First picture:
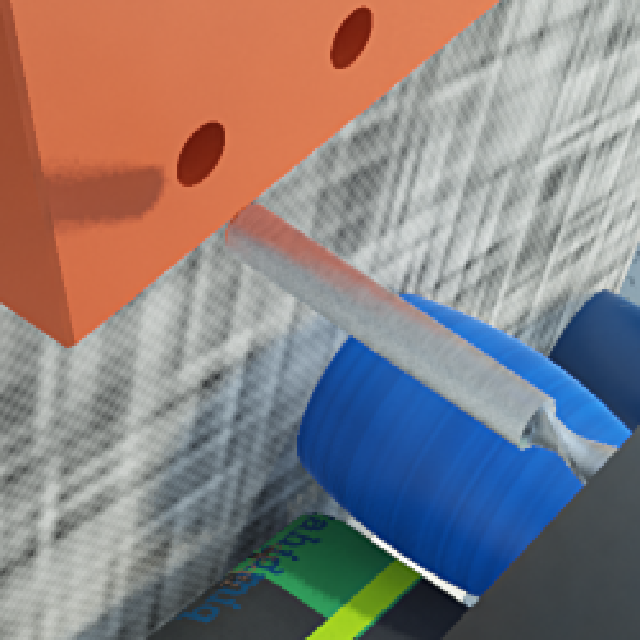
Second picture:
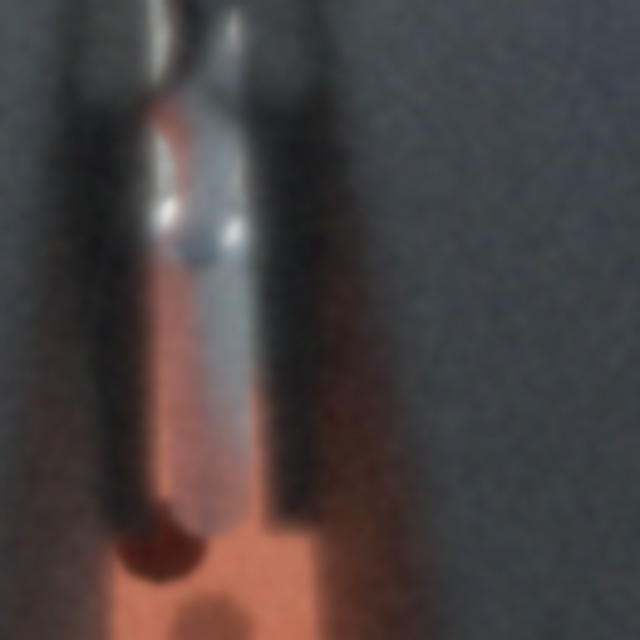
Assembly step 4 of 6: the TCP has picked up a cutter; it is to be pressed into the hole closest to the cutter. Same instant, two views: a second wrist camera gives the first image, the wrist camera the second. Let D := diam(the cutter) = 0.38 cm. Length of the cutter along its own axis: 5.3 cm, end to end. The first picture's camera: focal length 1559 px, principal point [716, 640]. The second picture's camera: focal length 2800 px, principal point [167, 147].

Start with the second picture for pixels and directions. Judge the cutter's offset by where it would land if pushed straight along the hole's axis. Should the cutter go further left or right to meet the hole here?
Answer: left

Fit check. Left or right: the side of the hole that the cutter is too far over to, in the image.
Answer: Right

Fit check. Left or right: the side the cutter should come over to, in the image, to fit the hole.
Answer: Left
